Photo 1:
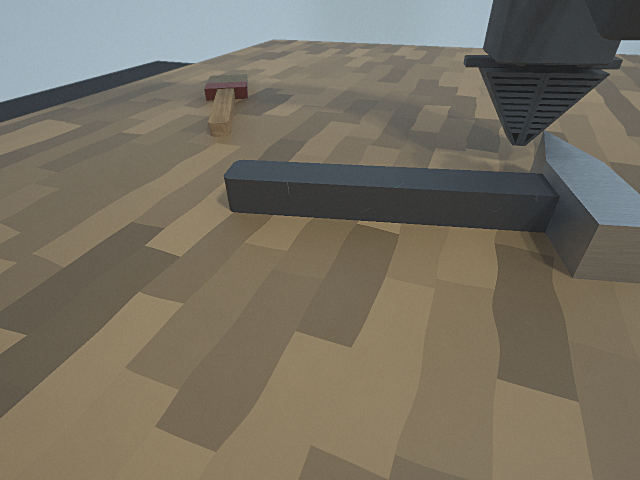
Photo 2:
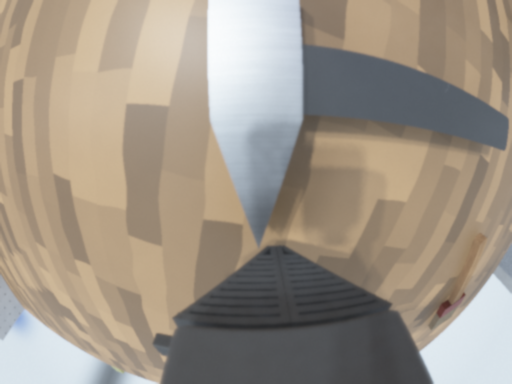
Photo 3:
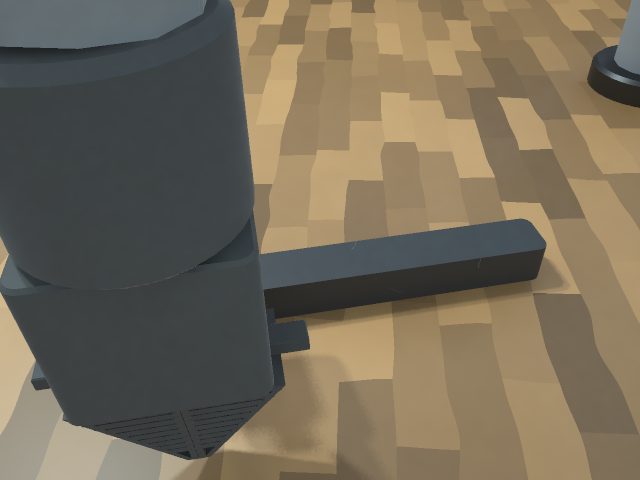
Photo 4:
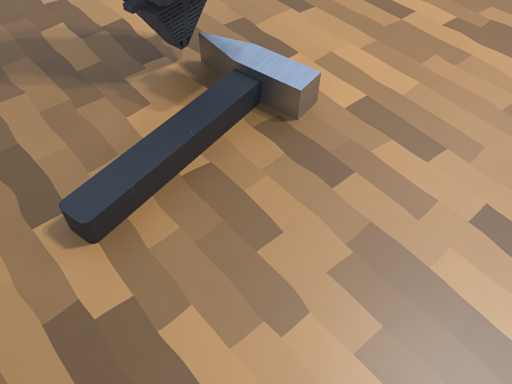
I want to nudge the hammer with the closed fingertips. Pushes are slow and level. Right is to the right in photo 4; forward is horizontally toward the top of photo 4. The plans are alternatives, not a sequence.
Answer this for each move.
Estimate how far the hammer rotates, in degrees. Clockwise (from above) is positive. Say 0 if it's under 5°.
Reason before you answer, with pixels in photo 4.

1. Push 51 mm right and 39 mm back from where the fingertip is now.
Center of mass: [255, 81]
Path: [177, 44] to [232, 70]
The line of the push goes through the center of mass.
The fingertip meets that side 74° from head-on, so it slides along it, and the force ends up left of the center of mass.
That turns it clockwise.
Answer: 8

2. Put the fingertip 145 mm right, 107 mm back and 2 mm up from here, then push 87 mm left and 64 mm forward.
Center of mass: [255, 81]
Path: [353, 124] to [240, 72]
Looking along the push, its line passes 1 mm right of the center of mass.
That leaves almost no lever to turn it.
Answer: 0

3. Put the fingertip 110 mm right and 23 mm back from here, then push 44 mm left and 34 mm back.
Center of mass: [255, 81]
Path: [300, 60] to [249, 83]
The line of the push goes through the center of mass.
That leaves almost no lever to turn it.
Answer: 0

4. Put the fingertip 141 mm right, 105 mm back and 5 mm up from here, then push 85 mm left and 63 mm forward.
Center of mass: [255, 81]
Path: [349, 118] to [238, 68]
The line of the push goes through the center of mass.
That leaves almost no lever to turn it.
Answer: 0
